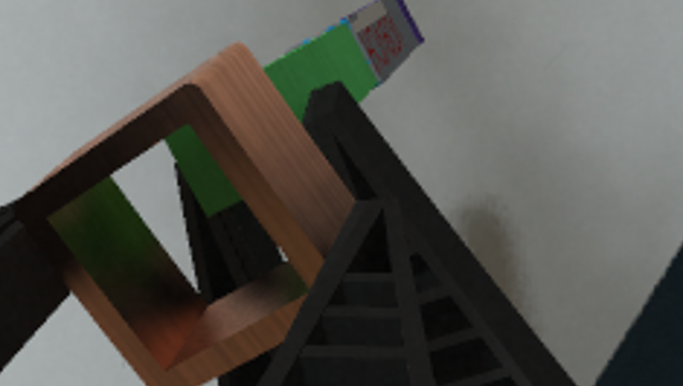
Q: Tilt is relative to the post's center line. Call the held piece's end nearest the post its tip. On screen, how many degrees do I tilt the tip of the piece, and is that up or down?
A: 9°, down

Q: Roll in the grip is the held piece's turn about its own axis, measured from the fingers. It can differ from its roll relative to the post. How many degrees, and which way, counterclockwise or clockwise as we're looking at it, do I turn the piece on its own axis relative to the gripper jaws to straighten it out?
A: 30 degrees clockwise

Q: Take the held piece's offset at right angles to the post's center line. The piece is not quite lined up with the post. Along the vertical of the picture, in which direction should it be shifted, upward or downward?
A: Upward

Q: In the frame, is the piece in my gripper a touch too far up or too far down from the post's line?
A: down

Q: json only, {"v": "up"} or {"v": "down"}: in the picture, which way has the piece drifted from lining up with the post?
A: {"v": "down"}

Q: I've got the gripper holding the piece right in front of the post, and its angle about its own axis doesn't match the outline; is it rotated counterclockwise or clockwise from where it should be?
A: It's rotated 5° counterclockwise from where it should be.

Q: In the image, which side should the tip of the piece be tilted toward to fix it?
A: Left

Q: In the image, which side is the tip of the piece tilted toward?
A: Right

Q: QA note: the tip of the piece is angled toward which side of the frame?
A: Right
